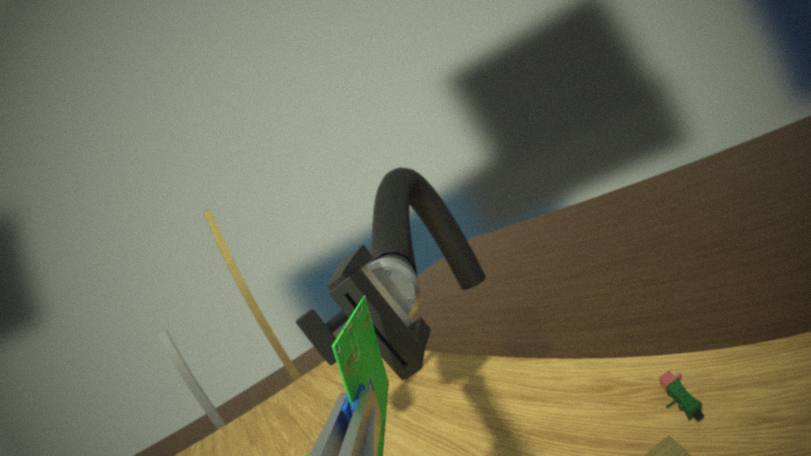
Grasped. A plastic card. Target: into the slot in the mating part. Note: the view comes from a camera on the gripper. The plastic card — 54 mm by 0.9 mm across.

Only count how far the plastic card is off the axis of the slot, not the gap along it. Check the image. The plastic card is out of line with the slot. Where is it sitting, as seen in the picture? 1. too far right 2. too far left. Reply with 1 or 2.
1
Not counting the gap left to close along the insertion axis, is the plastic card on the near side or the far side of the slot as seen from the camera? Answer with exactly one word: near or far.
far
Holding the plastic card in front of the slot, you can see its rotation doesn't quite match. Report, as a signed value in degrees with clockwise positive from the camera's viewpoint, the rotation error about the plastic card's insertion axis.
+25 degrees
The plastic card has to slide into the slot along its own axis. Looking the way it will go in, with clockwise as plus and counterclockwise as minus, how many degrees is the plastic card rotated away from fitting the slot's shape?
+25°
